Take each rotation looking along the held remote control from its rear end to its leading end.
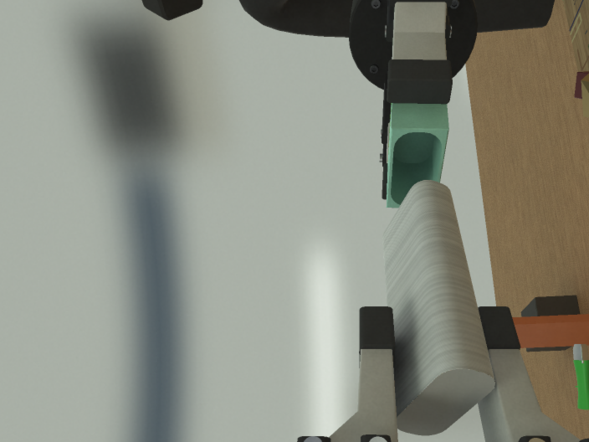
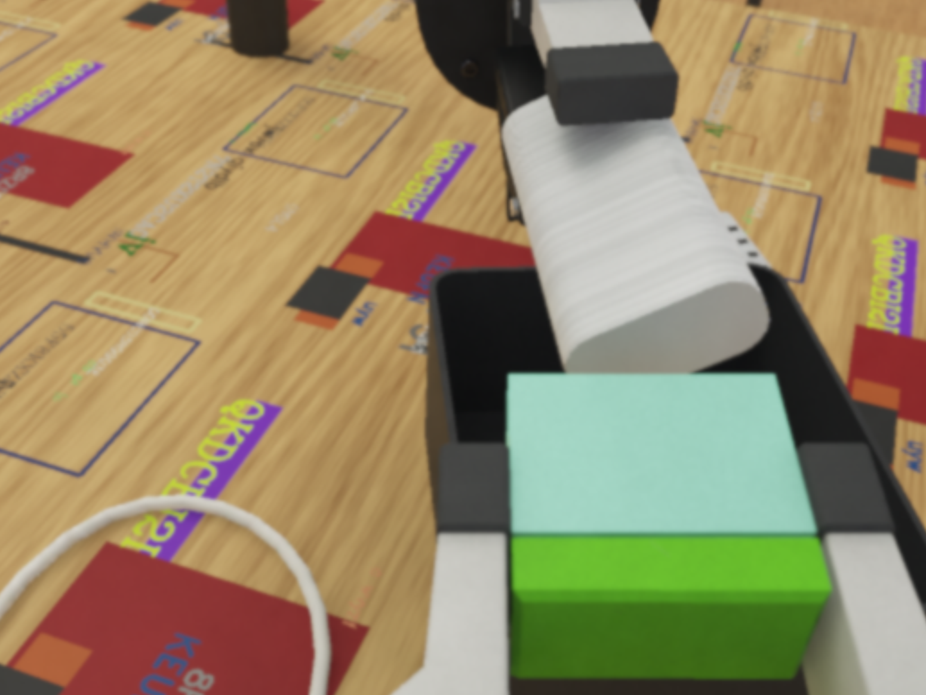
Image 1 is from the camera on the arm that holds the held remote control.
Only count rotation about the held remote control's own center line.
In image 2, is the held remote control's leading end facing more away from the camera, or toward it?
Toward

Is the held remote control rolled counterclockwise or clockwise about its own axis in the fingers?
Clockwise

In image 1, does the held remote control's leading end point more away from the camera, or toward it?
Away

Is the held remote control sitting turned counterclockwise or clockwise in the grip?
Clockwise
